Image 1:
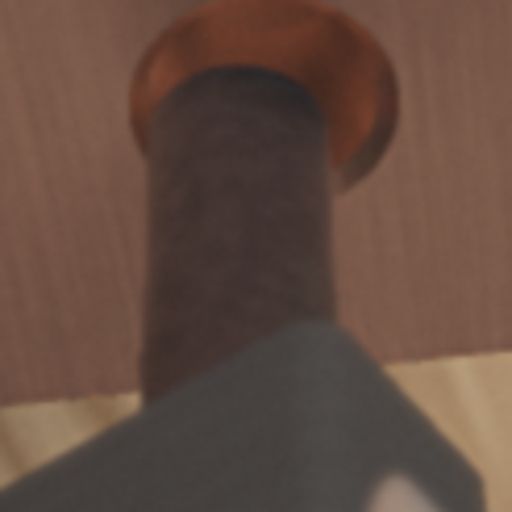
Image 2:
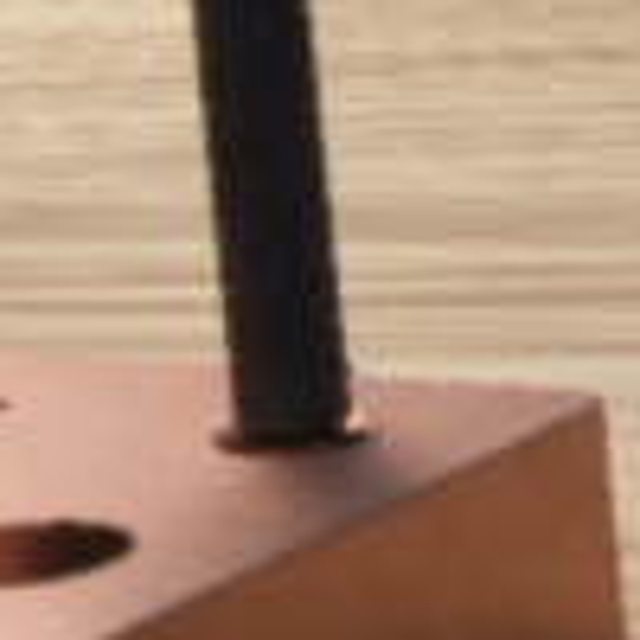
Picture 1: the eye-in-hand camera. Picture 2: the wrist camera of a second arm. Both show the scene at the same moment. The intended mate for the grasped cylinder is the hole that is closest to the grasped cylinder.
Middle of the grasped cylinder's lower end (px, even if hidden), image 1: (237, 124)
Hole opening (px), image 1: (264, 108)
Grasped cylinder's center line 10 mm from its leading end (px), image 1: (239, 271)
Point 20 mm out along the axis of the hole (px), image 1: (272, 422)
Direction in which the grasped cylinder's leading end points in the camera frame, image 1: [0.01, -0.66, 0.75]
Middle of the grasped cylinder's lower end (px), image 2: (294, 436)
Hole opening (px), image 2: (298, 433)
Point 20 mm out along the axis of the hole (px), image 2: (267, 134)
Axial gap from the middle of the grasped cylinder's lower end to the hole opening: 0 mm
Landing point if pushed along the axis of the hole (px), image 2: (295, 438)
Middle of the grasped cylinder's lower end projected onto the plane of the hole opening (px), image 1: (237, 122)
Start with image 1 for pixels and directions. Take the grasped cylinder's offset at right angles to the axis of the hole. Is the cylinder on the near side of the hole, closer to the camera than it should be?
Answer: No
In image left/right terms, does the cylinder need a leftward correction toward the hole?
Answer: No
